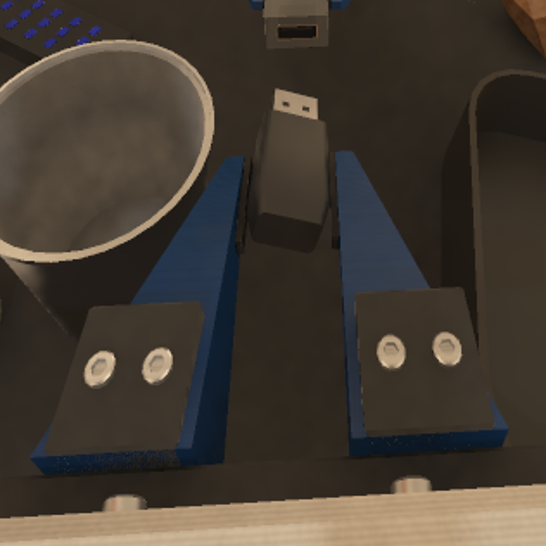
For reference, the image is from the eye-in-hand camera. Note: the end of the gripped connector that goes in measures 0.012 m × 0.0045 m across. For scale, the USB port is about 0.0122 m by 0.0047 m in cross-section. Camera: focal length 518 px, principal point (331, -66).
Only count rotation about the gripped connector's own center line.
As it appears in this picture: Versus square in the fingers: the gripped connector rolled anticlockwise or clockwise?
Clockwise
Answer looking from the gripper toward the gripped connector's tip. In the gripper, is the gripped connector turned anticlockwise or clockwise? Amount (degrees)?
Clockwise, 19°
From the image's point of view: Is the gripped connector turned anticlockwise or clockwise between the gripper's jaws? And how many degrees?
Clockwise, 19°
